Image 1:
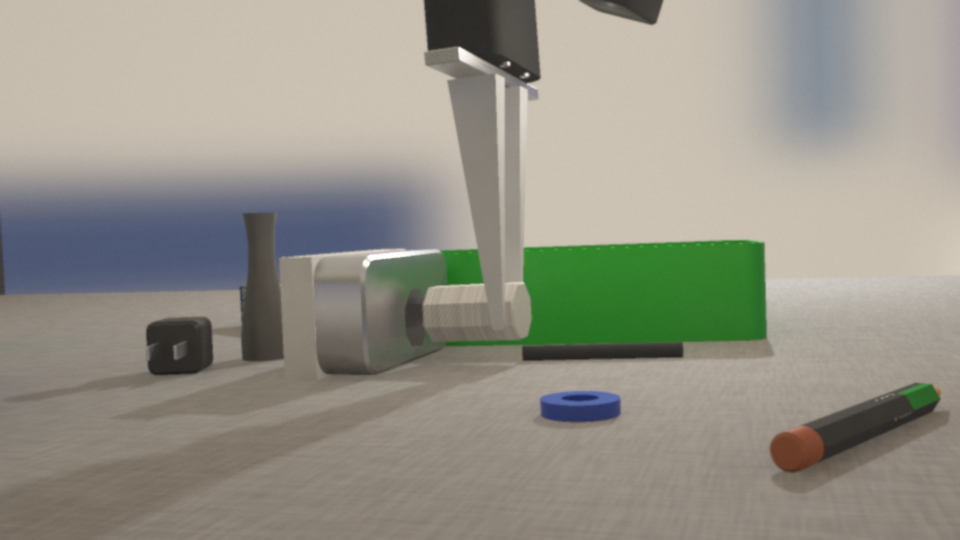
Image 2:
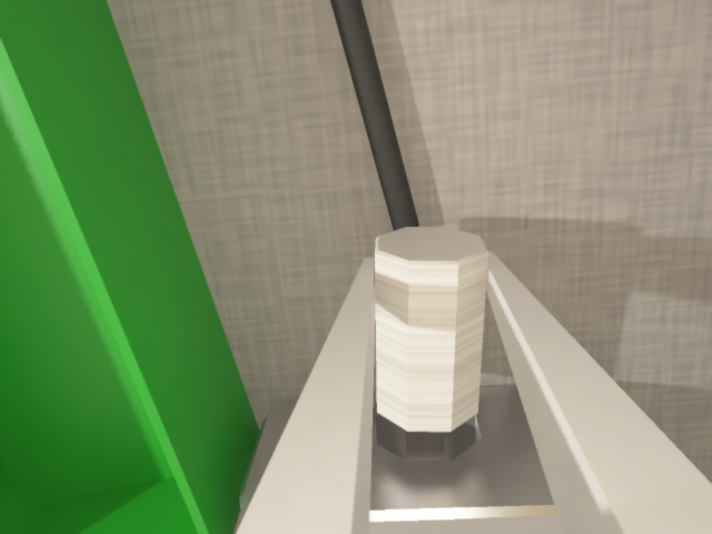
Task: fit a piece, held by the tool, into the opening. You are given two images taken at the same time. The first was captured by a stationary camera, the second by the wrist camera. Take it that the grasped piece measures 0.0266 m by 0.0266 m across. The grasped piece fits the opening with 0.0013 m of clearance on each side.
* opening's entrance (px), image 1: (416, 318)
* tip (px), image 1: (433, 313)
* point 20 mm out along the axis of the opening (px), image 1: (454, 318)
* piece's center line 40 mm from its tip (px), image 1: (509, 311)
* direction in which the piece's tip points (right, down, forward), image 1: [-0.93, 0.05, 0.37]
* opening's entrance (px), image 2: (426, 427)
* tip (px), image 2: (425, 402)
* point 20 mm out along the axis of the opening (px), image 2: (423, 364)
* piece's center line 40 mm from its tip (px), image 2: (429, 267)
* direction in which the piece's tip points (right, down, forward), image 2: [0.02, 0.93, 0.38]
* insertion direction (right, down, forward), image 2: [0.08, 0.94, 0.34]
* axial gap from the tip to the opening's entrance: 9 mm
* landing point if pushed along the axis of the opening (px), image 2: (427, 431)
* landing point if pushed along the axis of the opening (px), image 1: (416, 314)
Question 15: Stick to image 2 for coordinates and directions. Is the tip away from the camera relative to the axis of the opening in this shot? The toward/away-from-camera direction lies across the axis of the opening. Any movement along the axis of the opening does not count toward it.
no
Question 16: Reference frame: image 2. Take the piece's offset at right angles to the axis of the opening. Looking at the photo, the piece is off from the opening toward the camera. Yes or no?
Yes
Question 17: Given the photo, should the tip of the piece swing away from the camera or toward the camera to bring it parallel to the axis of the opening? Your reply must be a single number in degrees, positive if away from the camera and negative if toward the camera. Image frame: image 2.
-1.6
